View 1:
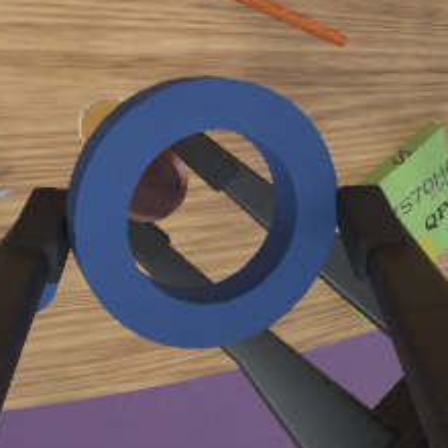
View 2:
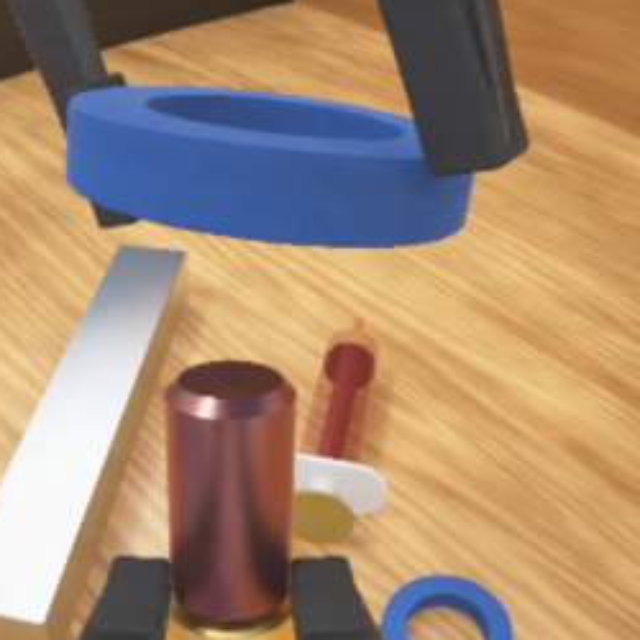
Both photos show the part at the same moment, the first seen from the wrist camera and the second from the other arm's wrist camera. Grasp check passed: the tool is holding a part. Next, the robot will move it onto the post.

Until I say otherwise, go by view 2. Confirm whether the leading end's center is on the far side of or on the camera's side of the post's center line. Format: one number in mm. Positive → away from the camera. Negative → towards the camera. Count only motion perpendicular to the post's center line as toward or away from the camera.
-1.9

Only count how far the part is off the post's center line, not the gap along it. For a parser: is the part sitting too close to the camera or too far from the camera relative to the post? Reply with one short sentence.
It is too close to the camera.

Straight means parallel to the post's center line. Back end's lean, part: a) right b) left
a

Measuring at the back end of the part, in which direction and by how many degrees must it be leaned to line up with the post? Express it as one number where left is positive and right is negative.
+5.8°

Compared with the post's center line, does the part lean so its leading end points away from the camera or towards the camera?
Away

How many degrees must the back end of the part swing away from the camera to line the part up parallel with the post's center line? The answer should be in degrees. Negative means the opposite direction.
3.6
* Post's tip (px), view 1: (149, 185)
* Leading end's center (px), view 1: (197, 207)
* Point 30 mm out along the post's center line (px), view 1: (182, 231)
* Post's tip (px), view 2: (230, 378)
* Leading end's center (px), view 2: (266, 188)
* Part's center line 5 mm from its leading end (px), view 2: (272, 142)
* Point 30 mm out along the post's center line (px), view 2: (230, 114)
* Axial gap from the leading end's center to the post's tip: 22.3 mm
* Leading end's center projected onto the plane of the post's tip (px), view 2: (264, 385)
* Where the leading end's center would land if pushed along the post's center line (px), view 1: (171, 177)

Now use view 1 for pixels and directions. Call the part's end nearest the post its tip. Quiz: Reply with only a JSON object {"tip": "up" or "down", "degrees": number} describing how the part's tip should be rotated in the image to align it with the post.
{"tip": "up", "degrees": 1.5}
